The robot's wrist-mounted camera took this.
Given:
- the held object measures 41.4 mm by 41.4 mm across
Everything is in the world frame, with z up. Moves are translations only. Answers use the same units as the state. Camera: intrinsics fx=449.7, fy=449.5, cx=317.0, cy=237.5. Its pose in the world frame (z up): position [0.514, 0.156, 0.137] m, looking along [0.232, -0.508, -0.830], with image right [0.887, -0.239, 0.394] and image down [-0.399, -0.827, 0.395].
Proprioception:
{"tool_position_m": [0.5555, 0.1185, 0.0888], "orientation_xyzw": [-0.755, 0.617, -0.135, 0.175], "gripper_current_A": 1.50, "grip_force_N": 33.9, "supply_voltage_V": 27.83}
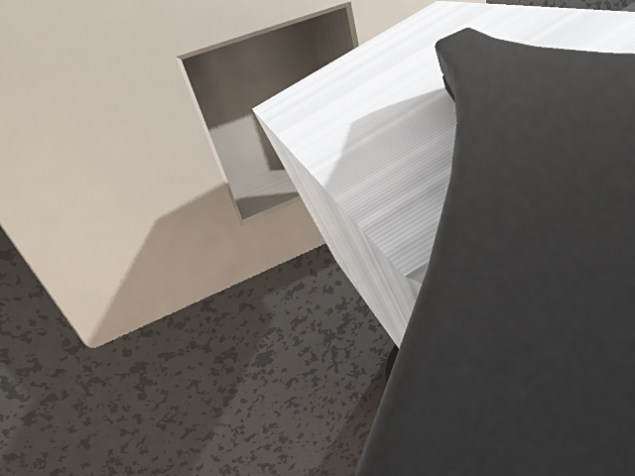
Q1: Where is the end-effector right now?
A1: [0.5555, 0.1185, 0.0888]
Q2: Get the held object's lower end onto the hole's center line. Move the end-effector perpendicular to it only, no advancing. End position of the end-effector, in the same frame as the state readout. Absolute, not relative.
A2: [0.5455, 0.1230, 0.0888]
